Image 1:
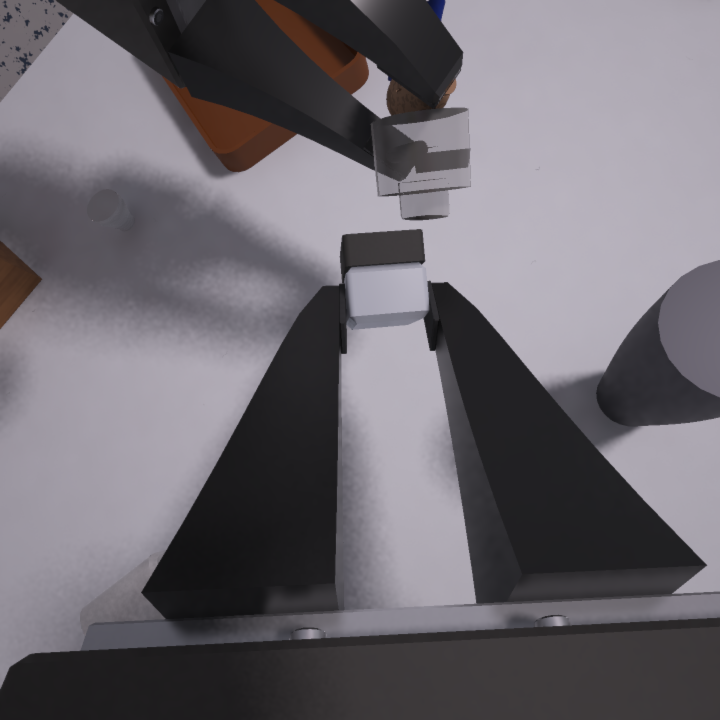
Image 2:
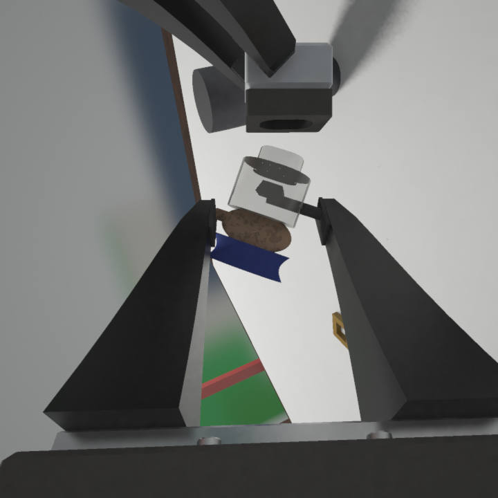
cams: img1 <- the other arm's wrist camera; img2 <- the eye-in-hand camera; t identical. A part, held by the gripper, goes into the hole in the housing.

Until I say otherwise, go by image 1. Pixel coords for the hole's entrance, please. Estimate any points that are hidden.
(377, 244)
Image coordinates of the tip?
(424, 217)
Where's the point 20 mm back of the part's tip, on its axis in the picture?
(420, 146)
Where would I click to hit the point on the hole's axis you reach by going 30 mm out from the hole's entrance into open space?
(368, 144)
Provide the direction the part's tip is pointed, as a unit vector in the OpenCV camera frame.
[0.11, 0.93, 0.34]
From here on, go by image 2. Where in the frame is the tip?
(282, 153)
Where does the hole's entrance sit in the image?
(285, 124)
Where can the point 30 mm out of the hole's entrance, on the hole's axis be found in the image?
(286, 207)
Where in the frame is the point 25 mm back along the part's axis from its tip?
(263, 210)
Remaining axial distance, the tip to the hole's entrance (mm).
7 mm
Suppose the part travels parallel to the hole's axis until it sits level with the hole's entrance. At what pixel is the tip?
(282, 135)
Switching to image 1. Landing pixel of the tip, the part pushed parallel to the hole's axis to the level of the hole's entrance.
(427, 241)
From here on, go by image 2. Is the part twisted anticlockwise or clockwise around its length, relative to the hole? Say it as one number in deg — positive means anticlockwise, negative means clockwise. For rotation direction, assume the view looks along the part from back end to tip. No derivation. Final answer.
+11
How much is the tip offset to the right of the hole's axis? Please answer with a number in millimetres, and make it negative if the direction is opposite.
-1
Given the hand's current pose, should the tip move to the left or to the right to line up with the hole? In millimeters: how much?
right, 1 mm
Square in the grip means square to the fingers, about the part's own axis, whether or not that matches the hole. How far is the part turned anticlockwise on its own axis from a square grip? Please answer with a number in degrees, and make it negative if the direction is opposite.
+10
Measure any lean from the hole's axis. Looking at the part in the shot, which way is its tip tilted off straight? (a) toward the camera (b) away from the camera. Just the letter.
b
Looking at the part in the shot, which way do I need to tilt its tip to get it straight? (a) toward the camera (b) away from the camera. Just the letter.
a
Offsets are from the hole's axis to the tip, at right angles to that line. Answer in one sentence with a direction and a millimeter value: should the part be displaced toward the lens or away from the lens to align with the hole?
It should be displaced 15 mm toward the lens.
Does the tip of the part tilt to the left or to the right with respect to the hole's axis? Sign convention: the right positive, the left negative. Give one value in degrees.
+20
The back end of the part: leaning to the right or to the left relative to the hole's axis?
left
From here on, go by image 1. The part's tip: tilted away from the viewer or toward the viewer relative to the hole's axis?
away
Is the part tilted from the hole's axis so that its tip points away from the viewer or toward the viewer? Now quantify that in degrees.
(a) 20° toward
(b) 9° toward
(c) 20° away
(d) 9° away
c
